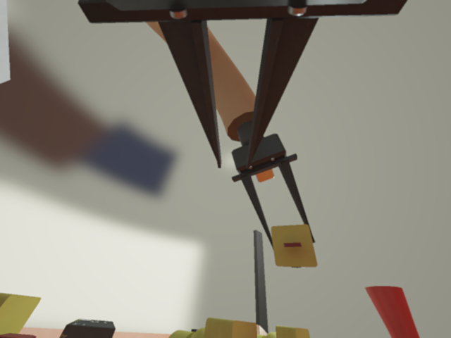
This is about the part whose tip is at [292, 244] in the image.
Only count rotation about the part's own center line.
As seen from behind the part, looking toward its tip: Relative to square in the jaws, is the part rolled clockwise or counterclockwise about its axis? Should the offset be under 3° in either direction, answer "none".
counterclockwise
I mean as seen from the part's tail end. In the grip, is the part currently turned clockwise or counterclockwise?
counterclockwise
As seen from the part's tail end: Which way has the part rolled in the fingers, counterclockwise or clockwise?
counterclockwise
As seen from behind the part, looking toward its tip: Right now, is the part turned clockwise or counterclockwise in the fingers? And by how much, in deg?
counterclockwise, 12°
